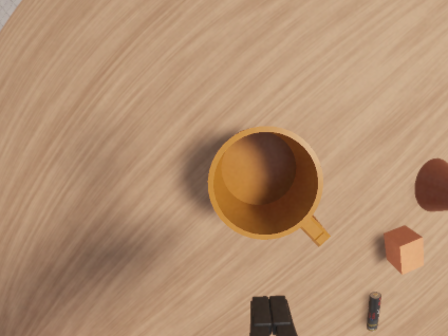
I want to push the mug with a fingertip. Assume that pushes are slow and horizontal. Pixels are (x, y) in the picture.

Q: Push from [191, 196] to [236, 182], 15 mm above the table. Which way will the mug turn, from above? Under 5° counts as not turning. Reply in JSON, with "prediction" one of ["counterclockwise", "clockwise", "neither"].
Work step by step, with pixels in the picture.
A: In the picture, it goes mostly right.
The center of mass is at [267, 179]. Projected to the push's height, it's at [265, 175].
The push's line passes through the center of mass.
Pushing right, through the center of mass, slides it with almost no turn.
Answer: {"prediction": "neither"}
